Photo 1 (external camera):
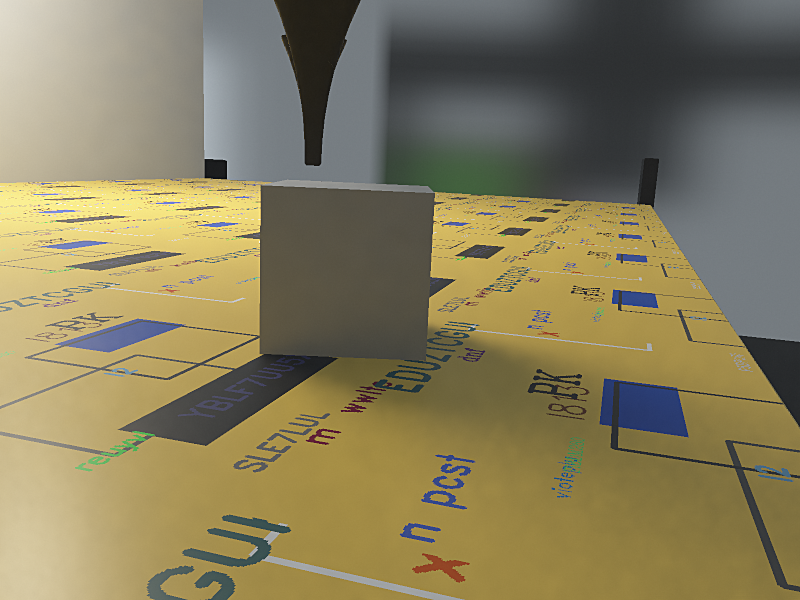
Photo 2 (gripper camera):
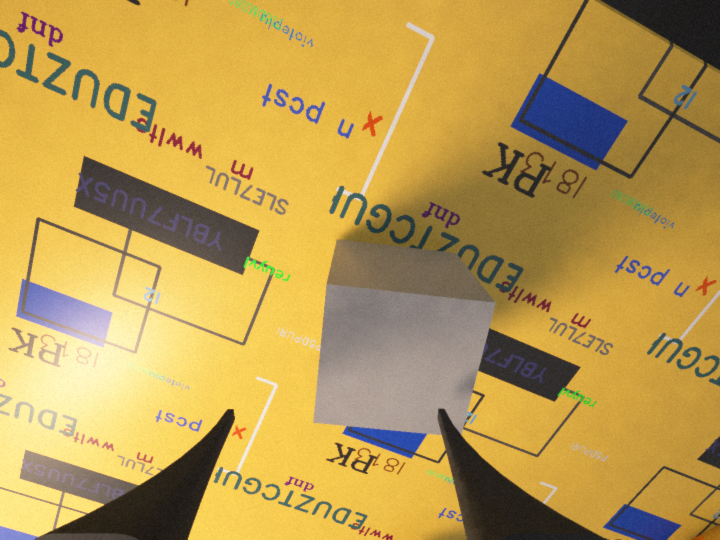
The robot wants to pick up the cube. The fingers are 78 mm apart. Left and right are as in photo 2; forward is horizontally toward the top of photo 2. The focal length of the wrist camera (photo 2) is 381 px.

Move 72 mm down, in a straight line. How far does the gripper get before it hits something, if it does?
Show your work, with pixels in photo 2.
Path of the gripper's tip: (336, 413) to (343, 325)
Height above the table: 69 mm to -2 mm
After 7 mm, a finger hits the cube at (438, 395).
Answer: About 7 mm
